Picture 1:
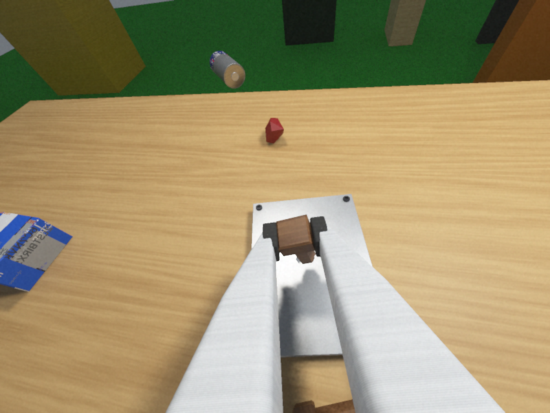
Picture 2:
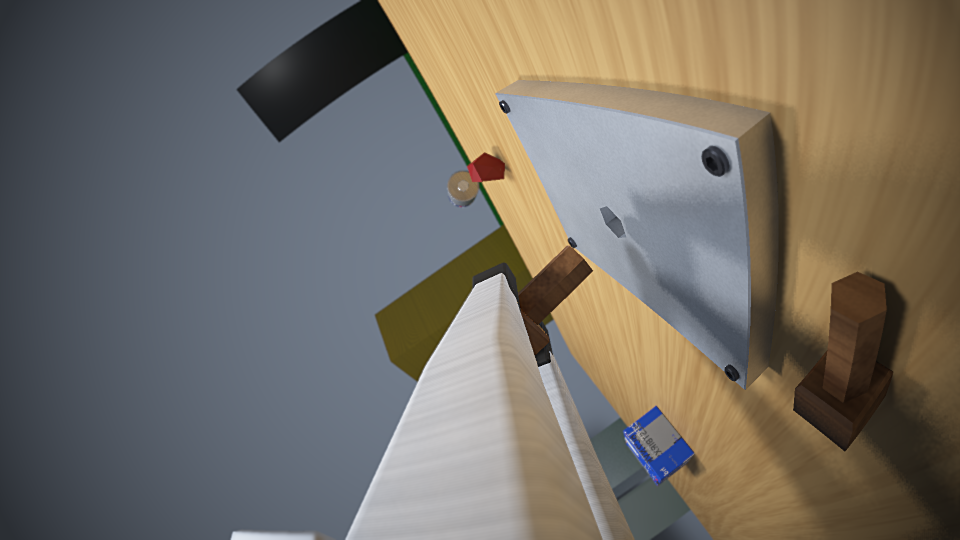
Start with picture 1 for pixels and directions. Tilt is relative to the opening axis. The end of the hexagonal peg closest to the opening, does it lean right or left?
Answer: It leans right.

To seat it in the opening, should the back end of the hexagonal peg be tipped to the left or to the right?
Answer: right

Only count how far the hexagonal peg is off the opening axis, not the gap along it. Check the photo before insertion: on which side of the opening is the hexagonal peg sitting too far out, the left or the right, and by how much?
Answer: The right, 0.8 mm

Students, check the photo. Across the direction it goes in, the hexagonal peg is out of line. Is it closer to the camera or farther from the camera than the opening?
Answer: Closer

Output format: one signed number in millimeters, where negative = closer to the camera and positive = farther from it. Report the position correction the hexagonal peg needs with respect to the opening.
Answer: 5.1
